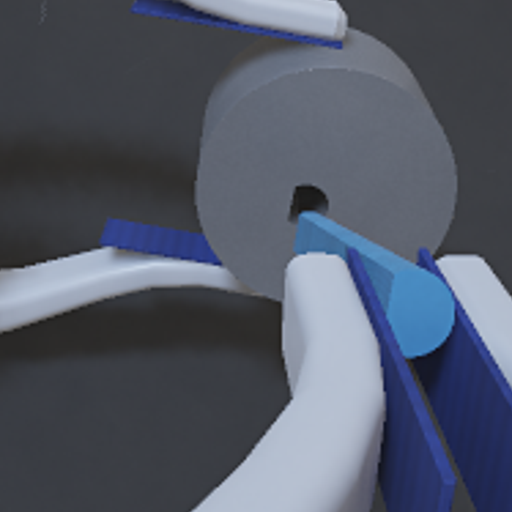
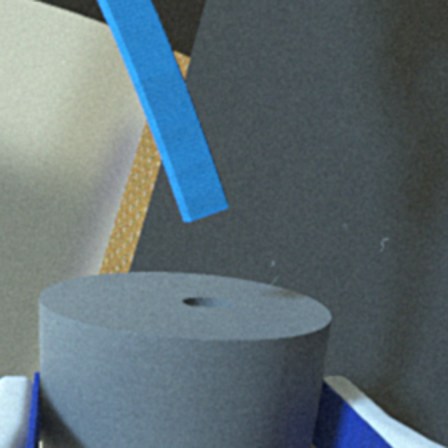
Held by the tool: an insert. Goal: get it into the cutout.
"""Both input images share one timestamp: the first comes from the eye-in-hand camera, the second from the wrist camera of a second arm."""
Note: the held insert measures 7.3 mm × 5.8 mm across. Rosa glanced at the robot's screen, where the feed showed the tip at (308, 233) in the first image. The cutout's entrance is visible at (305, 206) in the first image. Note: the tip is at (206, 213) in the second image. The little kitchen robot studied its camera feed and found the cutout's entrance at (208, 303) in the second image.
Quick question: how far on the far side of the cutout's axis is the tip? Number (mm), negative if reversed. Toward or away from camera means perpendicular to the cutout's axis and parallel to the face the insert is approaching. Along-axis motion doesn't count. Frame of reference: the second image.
-0.7

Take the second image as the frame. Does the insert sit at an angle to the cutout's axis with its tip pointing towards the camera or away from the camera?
away

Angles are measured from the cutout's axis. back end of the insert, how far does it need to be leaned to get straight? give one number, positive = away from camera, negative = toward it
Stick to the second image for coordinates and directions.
+7.0°

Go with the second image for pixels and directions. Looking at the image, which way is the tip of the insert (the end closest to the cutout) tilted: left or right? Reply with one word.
right

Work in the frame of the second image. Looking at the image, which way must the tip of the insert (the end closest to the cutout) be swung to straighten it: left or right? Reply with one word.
left

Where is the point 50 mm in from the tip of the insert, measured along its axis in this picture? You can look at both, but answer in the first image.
(353, 268)

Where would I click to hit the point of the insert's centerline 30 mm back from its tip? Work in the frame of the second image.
(135, 25)

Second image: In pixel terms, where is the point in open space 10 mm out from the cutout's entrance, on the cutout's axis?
(212, 239)

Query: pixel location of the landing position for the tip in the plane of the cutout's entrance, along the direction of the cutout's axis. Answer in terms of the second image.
(201, 303)

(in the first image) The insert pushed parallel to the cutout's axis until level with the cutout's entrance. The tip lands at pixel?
(304, 199)
